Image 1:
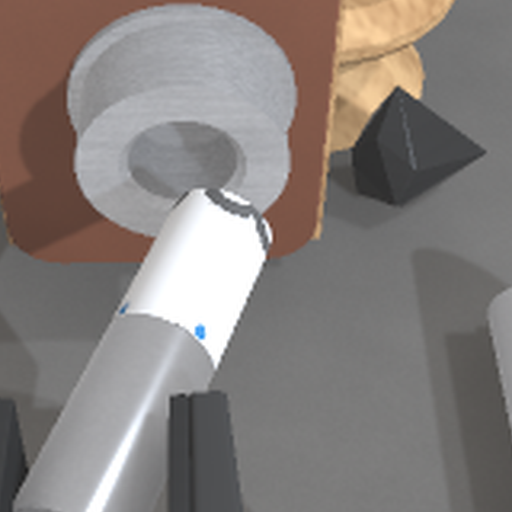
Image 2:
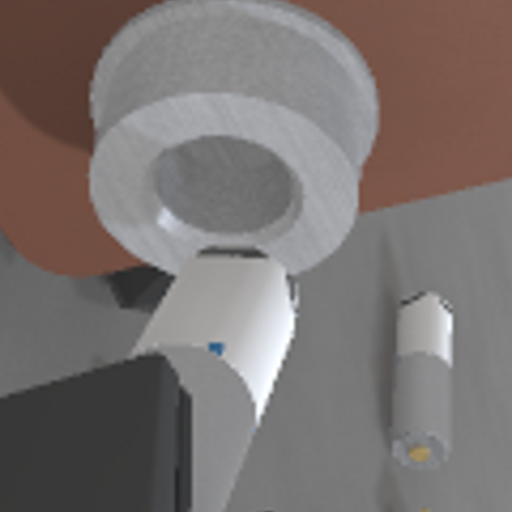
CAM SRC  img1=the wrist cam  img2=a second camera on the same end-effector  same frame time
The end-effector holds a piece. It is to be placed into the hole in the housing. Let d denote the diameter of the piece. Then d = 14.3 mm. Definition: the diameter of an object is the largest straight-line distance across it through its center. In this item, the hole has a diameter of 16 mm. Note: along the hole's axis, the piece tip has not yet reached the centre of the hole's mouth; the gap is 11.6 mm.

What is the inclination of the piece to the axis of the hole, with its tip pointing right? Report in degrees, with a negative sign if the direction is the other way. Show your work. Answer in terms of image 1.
Tip at (222, 224)
30 mm back along its center line: (137, 398)
If it were straight, that would be at (231, 412)
The difference has a component of 93.5 px left
At about 8.38 px/mm, that's 93.5 / 8.38 = 11.2 mm
Its back end leans asin(11.2 / 30) = 22° that way, so its tip points right
Final answer: 22
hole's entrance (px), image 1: (182, 168)
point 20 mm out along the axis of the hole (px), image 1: (183, 275)
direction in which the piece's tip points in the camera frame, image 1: [0.36, -0.69, 0.63]
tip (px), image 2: (237, 299)
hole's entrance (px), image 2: (222, 195)
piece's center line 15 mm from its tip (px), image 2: (204, 367)
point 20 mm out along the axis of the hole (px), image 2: (205, 327)
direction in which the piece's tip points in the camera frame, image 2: [0.22, -0.39, 0.89]
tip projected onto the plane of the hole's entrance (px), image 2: (245, 225)
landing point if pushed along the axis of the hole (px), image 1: (220, 165)
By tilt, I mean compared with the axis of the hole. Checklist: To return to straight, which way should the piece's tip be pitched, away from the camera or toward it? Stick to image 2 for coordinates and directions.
The tip should be pitched 20° toward the camera.
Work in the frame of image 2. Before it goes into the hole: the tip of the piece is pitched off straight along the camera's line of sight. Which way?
Away from the lens
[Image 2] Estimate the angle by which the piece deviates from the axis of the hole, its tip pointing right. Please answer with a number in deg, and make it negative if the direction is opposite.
10
